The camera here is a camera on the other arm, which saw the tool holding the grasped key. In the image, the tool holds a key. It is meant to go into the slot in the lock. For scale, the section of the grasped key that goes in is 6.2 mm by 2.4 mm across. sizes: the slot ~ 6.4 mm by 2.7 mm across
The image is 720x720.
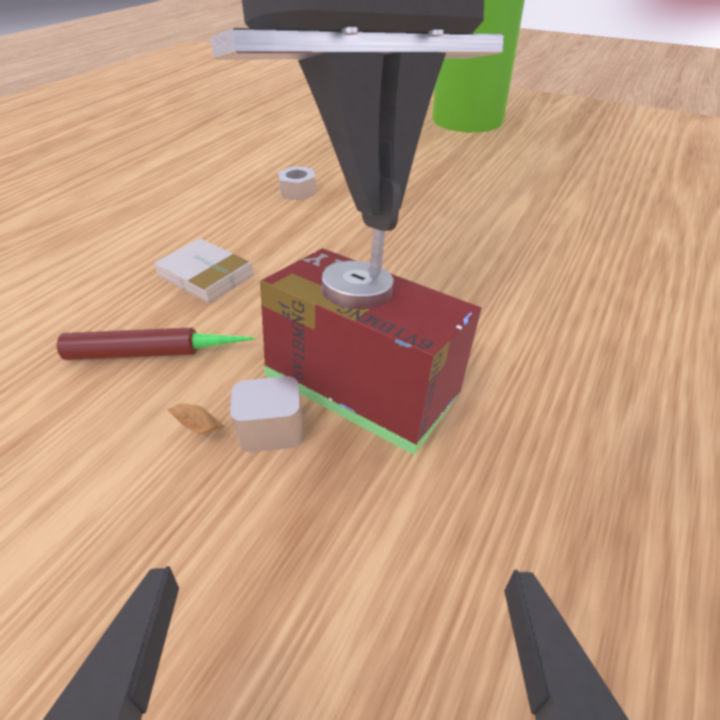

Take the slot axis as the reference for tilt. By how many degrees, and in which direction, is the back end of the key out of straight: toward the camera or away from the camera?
13°, away from the camera
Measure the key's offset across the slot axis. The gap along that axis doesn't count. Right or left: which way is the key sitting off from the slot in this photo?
right
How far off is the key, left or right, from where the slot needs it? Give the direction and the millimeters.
6 mm right
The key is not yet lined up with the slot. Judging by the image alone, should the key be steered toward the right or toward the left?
Toward the left
